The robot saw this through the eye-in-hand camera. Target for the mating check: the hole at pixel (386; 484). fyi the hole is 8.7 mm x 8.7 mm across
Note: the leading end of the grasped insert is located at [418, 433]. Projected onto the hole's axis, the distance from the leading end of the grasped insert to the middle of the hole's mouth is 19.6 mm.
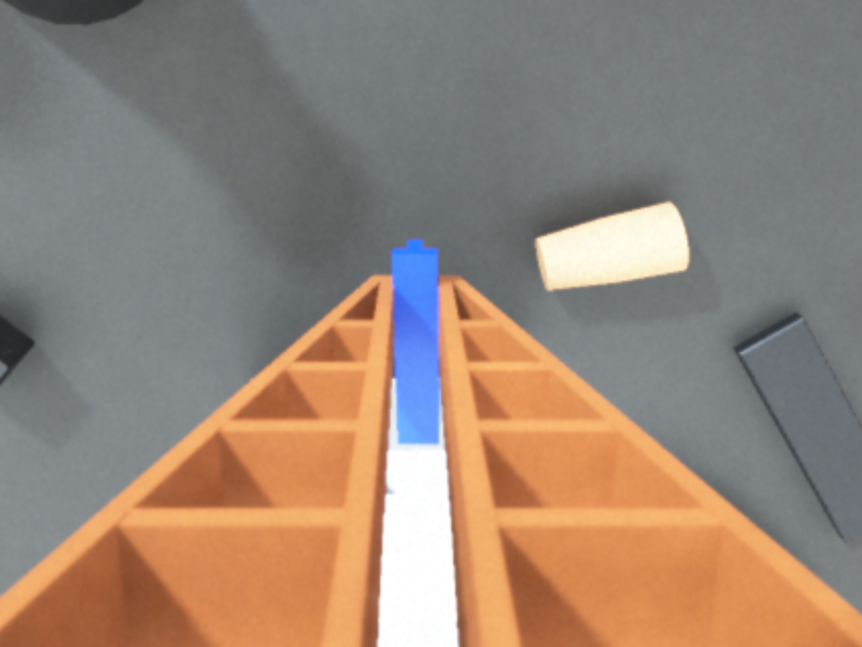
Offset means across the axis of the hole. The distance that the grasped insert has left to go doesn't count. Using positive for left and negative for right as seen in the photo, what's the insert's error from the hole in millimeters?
-6.2 mm
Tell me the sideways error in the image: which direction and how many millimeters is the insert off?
Right, 6.2 mm
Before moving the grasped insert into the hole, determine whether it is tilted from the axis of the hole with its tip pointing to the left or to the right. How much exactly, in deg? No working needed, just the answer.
1.1 degrees right
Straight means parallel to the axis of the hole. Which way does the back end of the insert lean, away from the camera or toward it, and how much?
Toward the camera, 2.8 degrees.
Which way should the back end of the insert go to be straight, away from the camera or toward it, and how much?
Away from the camera, 2.8 degrees.
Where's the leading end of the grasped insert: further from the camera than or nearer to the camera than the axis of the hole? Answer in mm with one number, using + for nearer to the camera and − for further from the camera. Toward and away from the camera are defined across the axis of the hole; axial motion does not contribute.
15.1
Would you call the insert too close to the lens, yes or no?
Yes
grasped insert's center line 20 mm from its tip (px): [416, 334]
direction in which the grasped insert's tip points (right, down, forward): [0.02, 0.95, 0.30]
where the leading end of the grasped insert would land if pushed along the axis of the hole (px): [418, 526]
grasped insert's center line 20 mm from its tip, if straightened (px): [418, 332]
